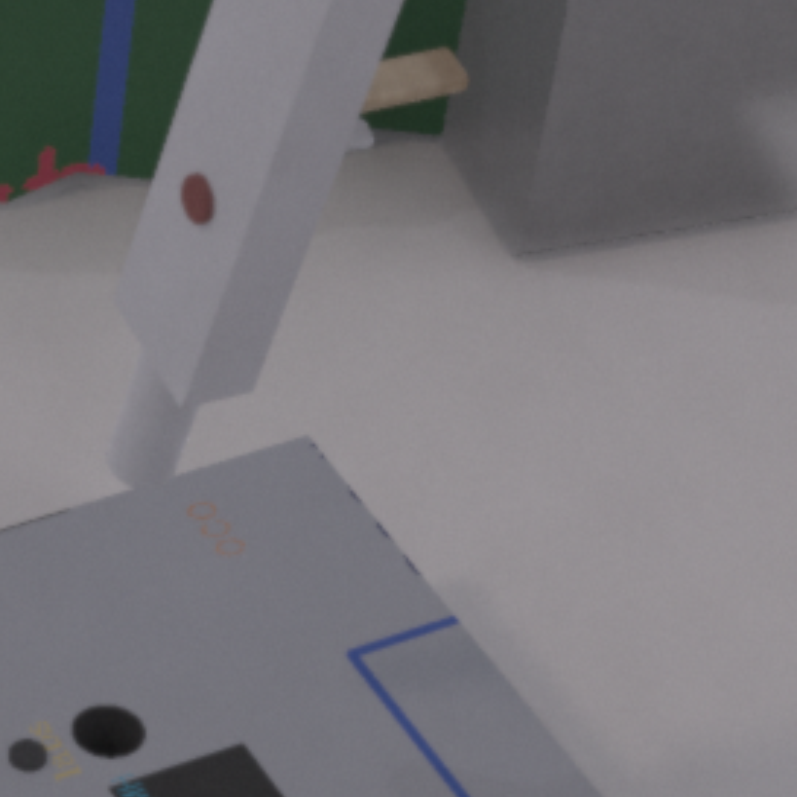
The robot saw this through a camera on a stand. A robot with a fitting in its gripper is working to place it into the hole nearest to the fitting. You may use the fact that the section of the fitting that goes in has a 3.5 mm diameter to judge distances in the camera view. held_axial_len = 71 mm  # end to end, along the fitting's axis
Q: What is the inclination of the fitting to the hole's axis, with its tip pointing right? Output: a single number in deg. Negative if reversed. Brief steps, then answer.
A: Tip at (140, 463)
20 mm back along its center line: (244, 174)
If it were straight, that would be at (180, 136)
The difference has a component of 67.6 px right
At about 22.14 px/mm, that's 67.6 / 22.14 = 3.1 mm
Its rear end leans asin(3.1 / 20) = 9° that way, so its tip points left
Answer: -9
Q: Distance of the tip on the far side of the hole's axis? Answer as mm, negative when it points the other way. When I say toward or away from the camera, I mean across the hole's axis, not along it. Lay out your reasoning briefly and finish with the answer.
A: Tip at (140, 463), hole at (108, 731)
Gap along the axis ≈ 18.7 mm
Pushed straight in, it lands at (106, 730)
Its miss has a component of 1.0 px farther from the camera
Scale that way ≈ 13.74 px/mm
Offset = 1.0 / 13.74 = 0.1 mm
Answer: +0.1
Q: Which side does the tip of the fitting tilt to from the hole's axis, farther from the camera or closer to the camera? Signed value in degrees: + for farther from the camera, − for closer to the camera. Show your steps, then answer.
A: Tip at (140, 463)
20 mm back along its center line: (244, 174)
If it were straight, that would be at (180, 136)
The difference has a component of 24.9 px closer to the camera
At about 13.71 px/mm, that's 24.9 / 13.71 = 1.8 mm
Its rear end leans asin(1.8 / 20) = 5° that way, so its tip points farther from the camera
Answer: +5
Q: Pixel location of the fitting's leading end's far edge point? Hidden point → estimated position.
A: (143, 437)
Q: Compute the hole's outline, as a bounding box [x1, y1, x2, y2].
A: [72, 705, 144, 757]
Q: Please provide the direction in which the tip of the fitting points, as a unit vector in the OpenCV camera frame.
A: [-0.20, 0.59, 0.79]
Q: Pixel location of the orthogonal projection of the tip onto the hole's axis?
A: (141, 464)
